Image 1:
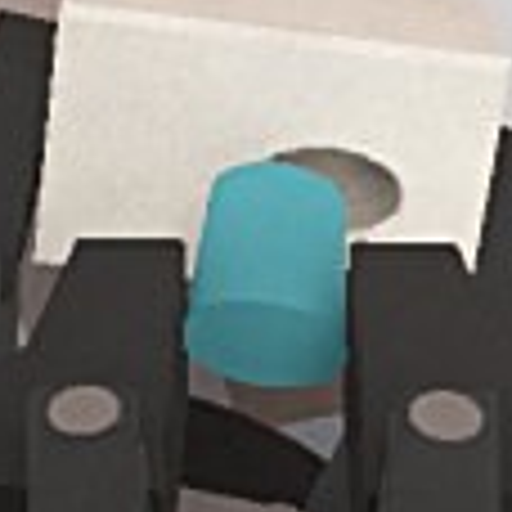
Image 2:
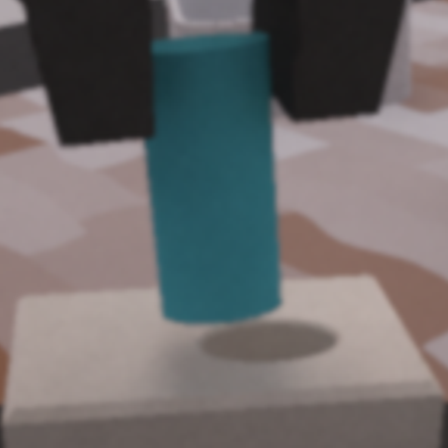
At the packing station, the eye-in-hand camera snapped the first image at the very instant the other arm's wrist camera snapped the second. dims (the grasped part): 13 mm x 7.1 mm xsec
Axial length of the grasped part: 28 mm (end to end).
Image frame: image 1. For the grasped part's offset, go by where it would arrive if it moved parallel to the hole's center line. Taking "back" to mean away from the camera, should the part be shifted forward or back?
back

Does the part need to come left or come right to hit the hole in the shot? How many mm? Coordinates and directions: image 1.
Right, 5 mm

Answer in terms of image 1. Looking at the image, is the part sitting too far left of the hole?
Yes

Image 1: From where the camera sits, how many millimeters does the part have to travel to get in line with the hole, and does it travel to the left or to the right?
5 mm, to the right

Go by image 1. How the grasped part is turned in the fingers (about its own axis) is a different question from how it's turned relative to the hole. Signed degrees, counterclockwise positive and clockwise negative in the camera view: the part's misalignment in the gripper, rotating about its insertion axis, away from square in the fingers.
-8°

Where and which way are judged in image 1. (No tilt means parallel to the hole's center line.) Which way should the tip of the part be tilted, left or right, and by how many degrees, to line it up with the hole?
Left, 3 degrees
